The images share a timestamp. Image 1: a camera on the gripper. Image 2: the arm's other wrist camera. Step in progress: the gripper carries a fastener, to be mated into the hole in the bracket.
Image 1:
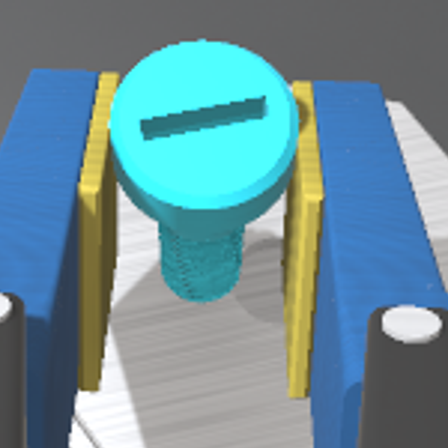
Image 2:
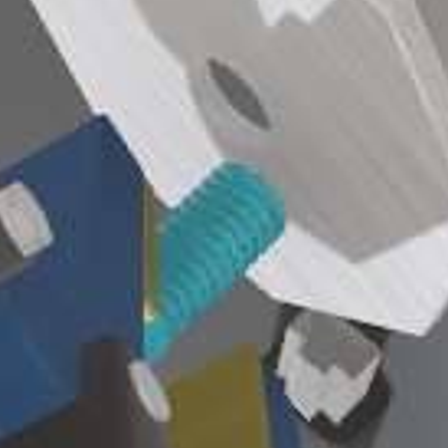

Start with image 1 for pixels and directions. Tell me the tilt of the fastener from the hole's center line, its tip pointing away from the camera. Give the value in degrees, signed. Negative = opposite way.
1
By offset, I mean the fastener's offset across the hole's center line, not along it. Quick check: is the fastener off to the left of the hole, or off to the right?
It's off to the left.
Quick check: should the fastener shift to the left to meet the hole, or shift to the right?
It should shift to the right.
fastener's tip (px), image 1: (200, 266)
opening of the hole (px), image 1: (277, 280)
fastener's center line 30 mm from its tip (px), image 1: (203, 156)
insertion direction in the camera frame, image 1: [-0.05, 0.44, 0.89]
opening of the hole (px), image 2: (227, 104)
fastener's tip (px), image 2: (252, 198)
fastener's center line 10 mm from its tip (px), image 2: (189, 259)
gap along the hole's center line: 3.2 mm
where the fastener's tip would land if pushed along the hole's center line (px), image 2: (273, 179)
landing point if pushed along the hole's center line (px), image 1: (200, 276)
